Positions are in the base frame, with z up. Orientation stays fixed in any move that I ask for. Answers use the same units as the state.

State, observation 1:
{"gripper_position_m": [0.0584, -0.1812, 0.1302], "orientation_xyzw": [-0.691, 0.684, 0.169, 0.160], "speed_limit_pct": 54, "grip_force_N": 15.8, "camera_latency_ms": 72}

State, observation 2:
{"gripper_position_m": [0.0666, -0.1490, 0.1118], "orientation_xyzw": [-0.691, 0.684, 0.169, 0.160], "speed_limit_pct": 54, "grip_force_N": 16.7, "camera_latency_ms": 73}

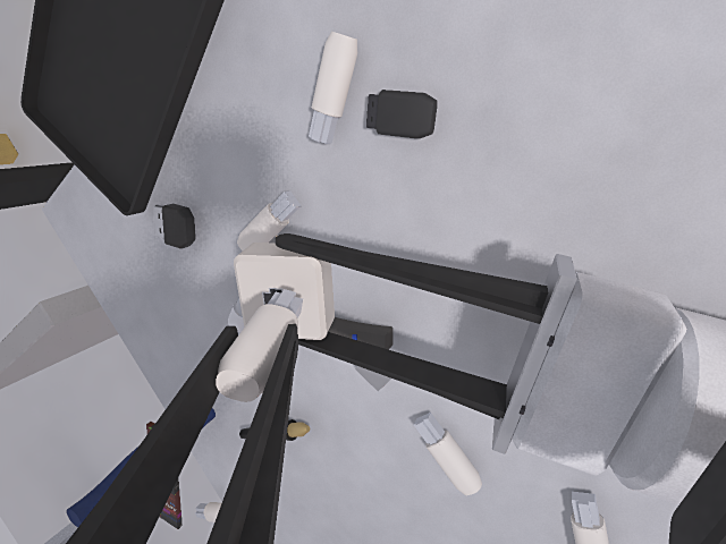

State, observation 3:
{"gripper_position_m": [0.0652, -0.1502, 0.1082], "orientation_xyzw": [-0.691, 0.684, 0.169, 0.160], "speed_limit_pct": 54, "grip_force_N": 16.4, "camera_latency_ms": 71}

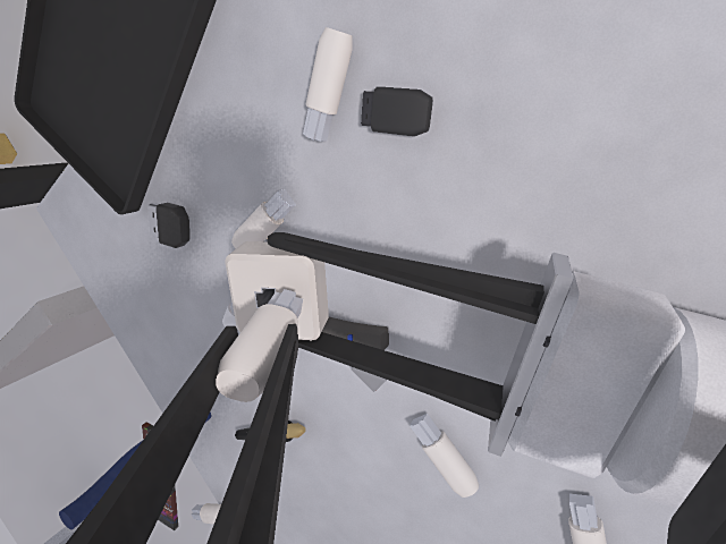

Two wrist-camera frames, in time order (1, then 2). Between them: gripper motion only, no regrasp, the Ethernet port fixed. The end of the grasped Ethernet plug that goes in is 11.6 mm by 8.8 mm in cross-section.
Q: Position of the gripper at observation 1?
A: [0.0584, -0.1812, 0.1302]
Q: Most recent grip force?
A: 16.4 N
